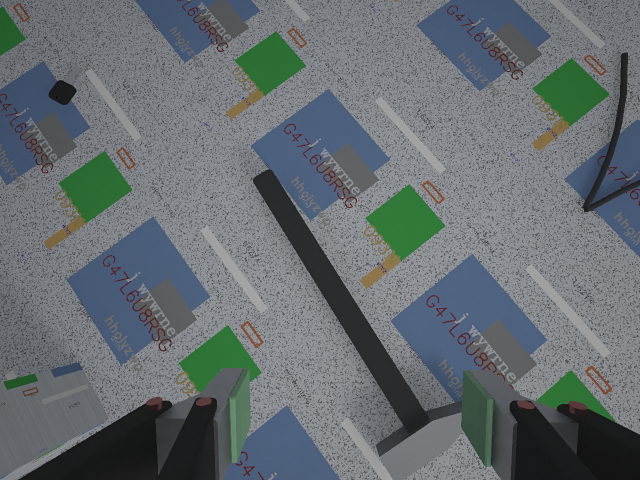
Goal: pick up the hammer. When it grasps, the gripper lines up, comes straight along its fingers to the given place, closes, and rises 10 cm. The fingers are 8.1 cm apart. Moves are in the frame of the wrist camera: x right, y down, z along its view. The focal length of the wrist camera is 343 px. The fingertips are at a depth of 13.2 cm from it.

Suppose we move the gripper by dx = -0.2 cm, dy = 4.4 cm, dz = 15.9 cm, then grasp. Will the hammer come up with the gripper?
No

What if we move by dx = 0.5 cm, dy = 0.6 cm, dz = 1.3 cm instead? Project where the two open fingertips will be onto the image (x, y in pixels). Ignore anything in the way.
(267, 397) and (459, 399)

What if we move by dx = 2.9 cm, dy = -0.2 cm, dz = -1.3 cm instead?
(325, 408) and (561, 411)

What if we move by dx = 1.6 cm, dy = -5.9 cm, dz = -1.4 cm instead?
(289, 244) and (525, 243)

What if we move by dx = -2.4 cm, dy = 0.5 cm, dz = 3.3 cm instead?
(213, 376) and (381, 378)

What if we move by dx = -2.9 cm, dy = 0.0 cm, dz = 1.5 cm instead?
(189, 381) and (378, 382)

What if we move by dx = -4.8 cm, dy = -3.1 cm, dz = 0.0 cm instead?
(126, 316) and (335, 317)

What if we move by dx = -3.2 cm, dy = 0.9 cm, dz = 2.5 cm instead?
(190, 390) and (367, 392)
